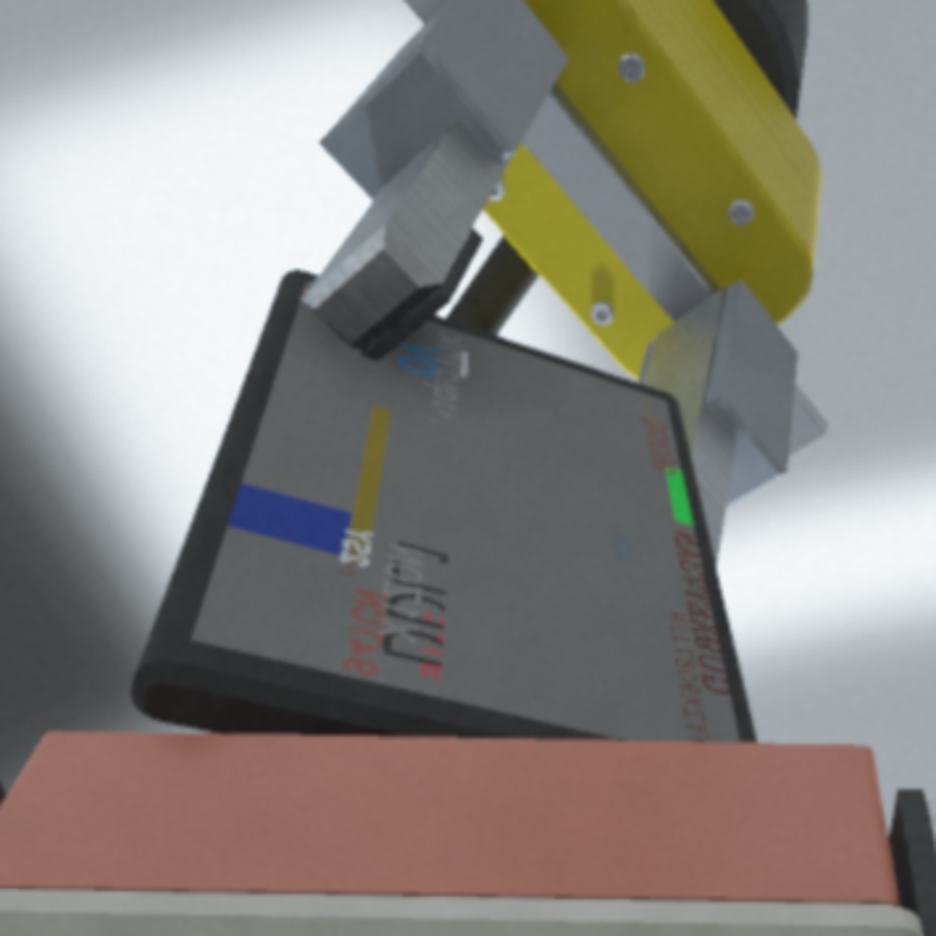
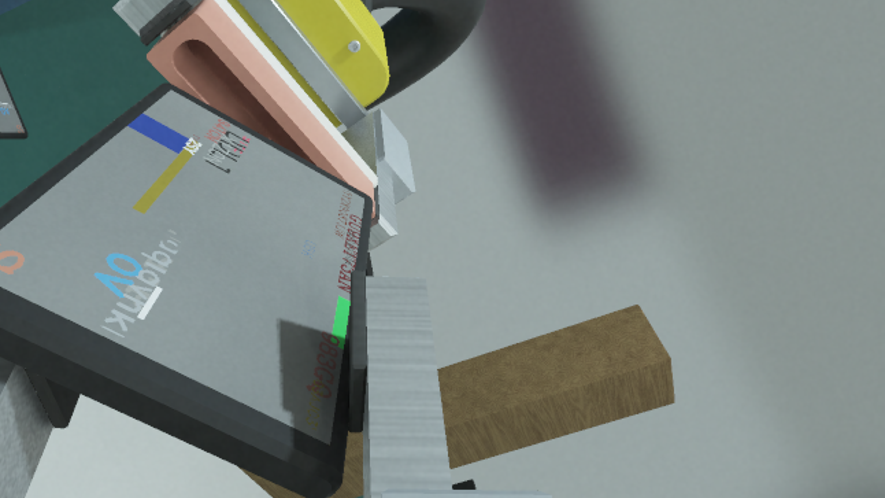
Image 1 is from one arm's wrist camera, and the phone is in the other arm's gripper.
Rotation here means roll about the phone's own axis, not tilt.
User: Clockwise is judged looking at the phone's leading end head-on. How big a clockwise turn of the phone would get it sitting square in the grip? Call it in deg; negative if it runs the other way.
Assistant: +29

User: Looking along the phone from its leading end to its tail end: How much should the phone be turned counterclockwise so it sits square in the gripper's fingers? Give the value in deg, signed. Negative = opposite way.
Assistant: -29

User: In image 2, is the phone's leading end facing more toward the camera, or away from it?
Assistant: away
